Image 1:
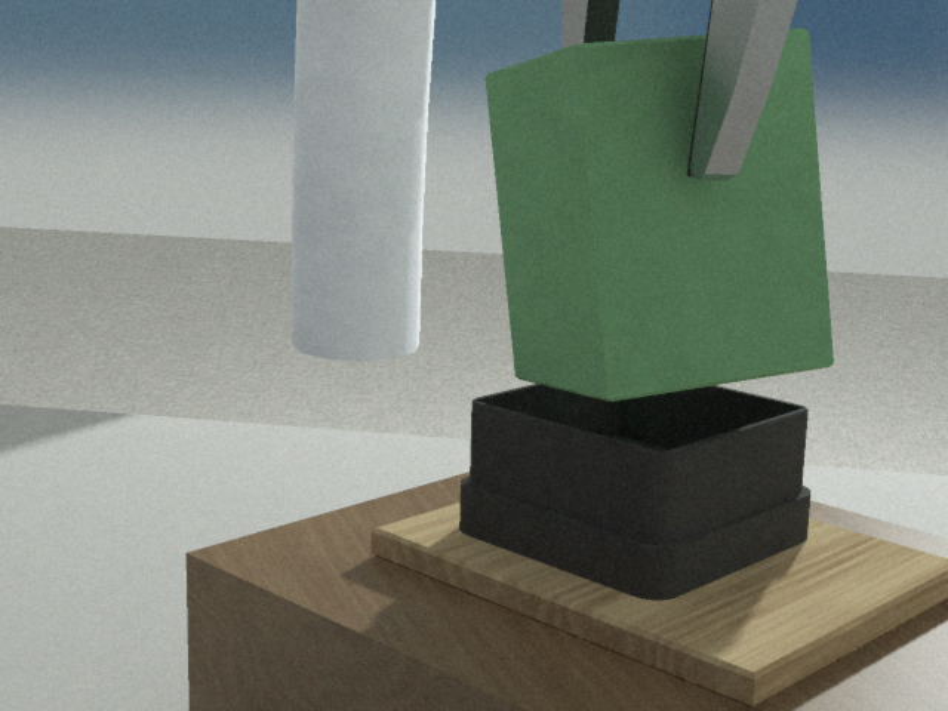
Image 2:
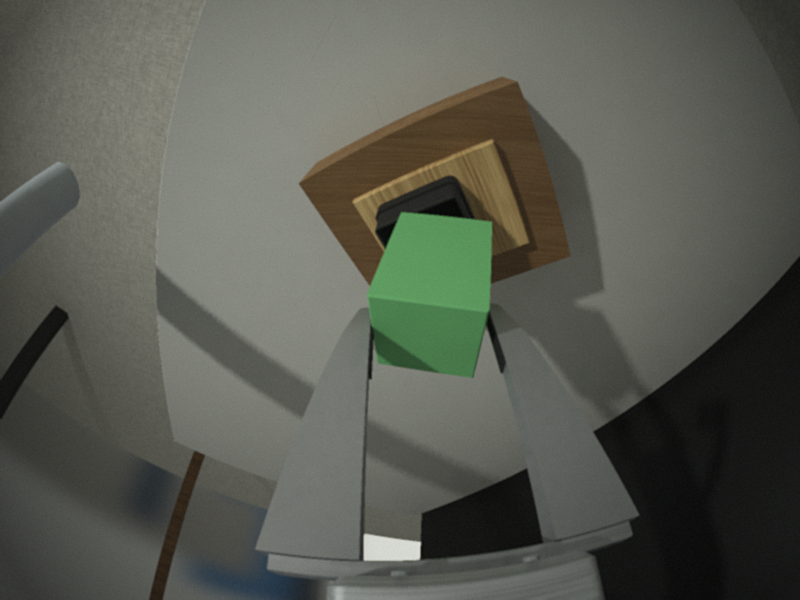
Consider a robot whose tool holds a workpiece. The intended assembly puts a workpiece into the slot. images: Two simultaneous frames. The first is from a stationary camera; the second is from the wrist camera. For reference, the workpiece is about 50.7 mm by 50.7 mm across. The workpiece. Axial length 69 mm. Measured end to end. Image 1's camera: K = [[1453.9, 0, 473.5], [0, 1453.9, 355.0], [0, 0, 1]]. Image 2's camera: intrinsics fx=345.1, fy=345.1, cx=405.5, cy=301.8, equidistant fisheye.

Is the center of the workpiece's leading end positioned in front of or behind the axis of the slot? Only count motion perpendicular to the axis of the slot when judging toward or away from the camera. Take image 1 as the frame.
in front

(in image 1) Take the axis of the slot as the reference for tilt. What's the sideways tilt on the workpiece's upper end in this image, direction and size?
Left, 8°

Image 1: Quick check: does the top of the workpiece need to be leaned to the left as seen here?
No.

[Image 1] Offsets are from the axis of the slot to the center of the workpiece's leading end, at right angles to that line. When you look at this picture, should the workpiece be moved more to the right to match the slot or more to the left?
left

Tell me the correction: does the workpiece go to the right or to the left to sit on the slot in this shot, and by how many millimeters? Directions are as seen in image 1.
To the left, 5.4 millimeters

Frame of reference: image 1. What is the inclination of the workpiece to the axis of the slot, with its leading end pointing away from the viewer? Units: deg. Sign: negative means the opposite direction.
-6

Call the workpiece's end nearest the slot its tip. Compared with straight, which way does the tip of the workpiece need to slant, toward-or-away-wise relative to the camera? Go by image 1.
Away from the camera

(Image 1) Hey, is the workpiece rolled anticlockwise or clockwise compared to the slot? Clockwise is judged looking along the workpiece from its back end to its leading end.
clockwise

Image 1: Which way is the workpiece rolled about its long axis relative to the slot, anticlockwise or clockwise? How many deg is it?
clockwise, 26 deg
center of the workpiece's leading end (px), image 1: [666, 373]
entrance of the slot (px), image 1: [640, 403]
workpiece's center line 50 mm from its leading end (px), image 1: [646, 140]
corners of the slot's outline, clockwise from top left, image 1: [474, 400], [621, 365], [805, 407], [663, 452]
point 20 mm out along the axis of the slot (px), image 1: [644, 314]
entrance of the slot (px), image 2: [432, 247]
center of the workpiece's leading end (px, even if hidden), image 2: [444, 252]
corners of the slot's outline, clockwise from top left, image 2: [376, 230], [455, 197], [485, 265], [413, 290]
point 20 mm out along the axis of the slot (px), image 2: [432, 266]
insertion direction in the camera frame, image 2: [0.05, -0.65, 0.75]
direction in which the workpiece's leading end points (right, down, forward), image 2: [0.20, -0.70, 0.68]
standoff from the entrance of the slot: 8.3 mm
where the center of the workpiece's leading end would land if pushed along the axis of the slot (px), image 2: [443, 244]
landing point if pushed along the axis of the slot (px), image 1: [664, 411]

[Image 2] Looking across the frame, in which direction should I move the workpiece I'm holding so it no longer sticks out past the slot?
To the left.

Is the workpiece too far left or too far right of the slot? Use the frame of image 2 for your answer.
right
